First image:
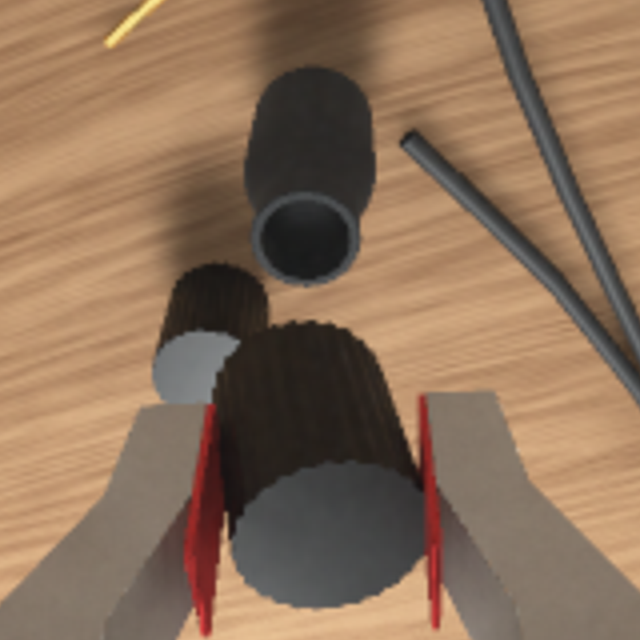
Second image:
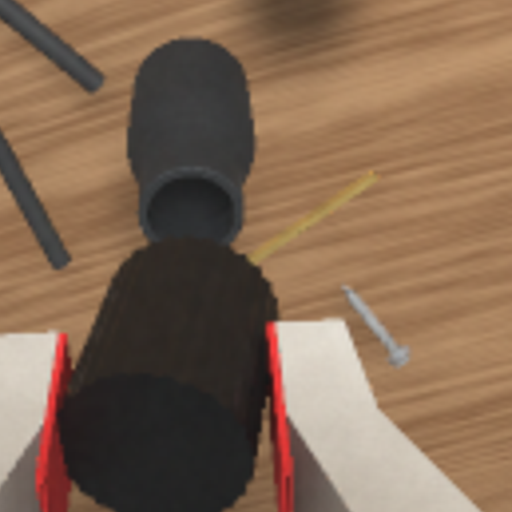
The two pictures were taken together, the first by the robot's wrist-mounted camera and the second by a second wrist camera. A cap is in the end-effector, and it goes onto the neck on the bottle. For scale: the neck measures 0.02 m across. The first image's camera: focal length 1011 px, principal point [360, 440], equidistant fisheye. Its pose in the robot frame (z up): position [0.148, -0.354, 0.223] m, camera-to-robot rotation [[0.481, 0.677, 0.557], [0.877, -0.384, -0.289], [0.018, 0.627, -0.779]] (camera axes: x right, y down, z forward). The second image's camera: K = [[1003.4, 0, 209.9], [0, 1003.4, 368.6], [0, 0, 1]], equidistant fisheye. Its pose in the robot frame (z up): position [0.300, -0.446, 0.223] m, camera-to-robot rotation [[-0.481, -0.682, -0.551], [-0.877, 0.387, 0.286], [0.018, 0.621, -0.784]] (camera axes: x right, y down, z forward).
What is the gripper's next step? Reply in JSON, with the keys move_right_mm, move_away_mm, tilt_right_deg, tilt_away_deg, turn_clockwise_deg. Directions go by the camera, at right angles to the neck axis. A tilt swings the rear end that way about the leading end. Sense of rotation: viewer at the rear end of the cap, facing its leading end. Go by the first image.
{"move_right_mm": -0.2, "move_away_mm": -5.6, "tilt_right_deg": -10, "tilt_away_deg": 1, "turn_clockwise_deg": 0}
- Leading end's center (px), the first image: [298, 393]
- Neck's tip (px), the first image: [305, 240]
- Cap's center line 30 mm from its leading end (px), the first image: [330, 530]
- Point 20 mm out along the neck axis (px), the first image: [302, 297]
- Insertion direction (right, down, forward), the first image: [-0.02, -0.63, 0.78]
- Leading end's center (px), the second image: [193, 310]
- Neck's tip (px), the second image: [191, 215]
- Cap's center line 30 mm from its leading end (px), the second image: [154, 443]
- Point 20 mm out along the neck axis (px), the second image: [191, 273]
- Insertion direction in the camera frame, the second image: [-0.02, -0.62, 0.78]
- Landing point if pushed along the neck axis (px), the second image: [192, 188]
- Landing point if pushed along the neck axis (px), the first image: [305, 267]
